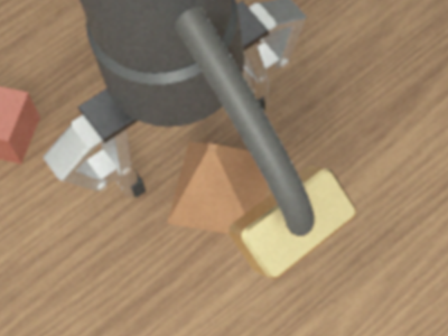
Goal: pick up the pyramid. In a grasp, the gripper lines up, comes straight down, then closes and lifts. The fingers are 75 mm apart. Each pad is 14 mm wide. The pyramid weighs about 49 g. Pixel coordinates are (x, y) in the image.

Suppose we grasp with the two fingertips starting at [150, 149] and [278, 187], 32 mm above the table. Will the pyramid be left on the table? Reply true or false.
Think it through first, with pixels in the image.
Way in: clear.
The fingers overlap it by 24 mm from their tips.
Width at the pads: 25 mm
Once gripped, the pads press on it about 25° from head-on.
Weight: about 49 g
Center of mass: [219, 178], 2 mm horizontally from the middle of where it's gripped
The pads can hold that.
Answer: false
